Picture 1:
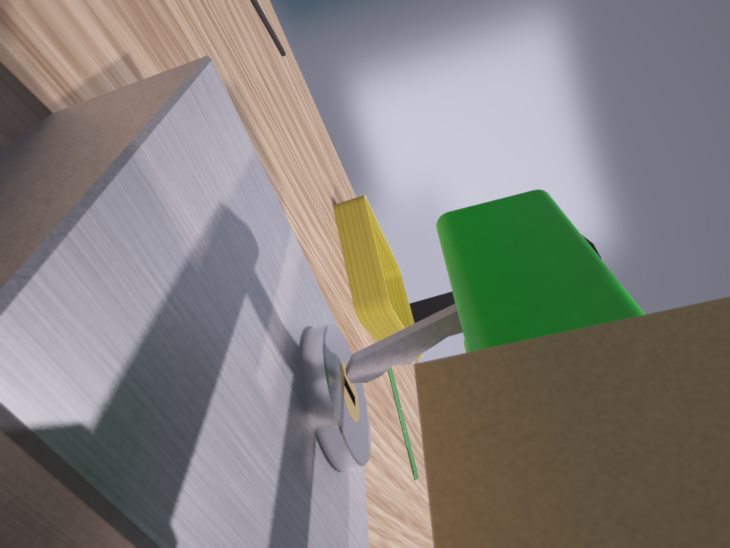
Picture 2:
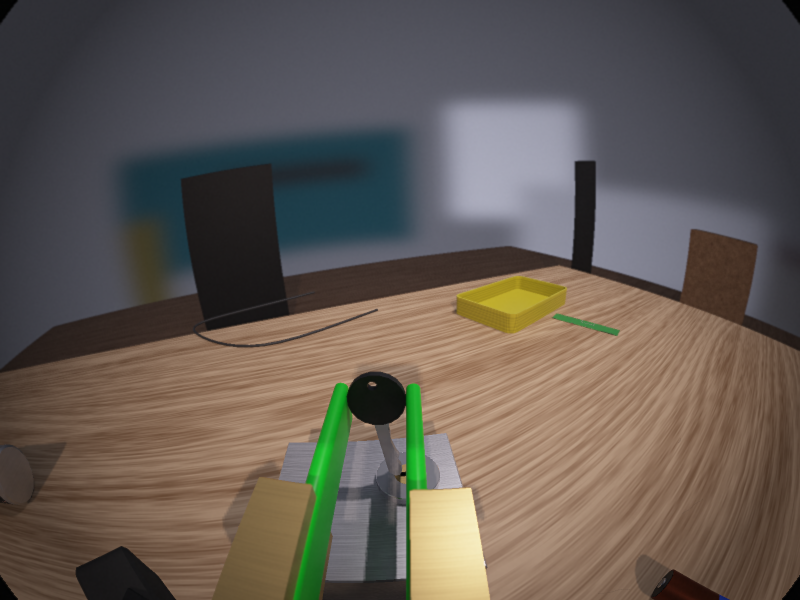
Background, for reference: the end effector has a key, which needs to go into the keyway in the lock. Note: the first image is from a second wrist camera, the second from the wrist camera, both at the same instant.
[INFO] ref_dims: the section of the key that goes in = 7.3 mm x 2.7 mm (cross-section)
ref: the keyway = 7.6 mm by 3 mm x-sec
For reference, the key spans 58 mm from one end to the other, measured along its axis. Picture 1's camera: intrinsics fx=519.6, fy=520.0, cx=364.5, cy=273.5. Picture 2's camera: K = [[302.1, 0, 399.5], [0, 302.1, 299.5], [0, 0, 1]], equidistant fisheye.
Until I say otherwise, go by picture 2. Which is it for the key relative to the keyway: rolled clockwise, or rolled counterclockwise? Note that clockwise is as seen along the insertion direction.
Clockwise
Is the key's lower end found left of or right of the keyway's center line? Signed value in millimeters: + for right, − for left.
-5.0
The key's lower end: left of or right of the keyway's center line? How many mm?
Left, 5.0 mm
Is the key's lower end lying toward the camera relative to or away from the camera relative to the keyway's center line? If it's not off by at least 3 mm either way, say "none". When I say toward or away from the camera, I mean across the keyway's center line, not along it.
none
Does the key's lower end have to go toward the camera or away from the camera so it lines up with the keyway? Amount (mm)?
Away, 0.3 mm
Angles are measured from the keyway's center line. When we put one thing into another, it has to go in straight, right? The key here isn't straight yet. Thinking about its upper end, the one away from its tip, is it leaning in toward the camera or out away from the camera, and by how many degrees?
Out away from the camera, 7 degrees.
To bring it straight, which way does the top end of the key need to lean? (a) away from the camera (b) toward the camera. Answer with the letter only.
b
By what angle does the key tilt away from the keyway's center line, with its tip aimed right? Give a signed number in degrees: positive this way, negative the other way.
8
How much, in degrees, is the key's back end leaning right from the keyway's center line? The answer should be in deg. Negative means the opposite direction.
-8
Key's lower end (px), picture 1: [348, 375]
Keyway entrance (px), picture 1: [349, 391]
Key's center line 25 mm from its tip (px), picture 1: [452, 324]
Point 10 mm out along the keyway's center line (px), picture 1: [392, 380]
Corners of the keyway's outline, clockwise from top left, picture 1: [344, 375], [354, 397], [355, 407], [344, 385]
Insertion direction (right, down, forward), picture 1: [-0.95, 0.28, 0.14]
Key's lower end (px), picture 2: [397, 473]
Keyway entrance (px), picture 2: [407, 473]
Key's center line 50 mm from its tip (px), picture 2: [373, 389]
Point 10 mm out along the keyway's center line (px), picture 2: [407, 461]
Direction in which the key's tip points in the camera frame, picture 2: [0.19, 0.96, 0.21]
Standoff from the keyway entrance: 1.4 mm
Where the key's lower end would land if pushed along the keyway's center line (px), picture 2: [397, 474]
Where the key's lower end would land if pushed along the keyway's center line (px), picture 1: [342, 377]
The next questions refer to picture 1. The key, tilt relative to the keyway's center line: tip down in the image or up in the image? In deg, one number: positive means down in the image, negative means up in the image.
11
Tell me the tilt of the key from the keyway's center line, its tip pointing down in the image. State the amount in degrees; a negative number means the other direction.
11
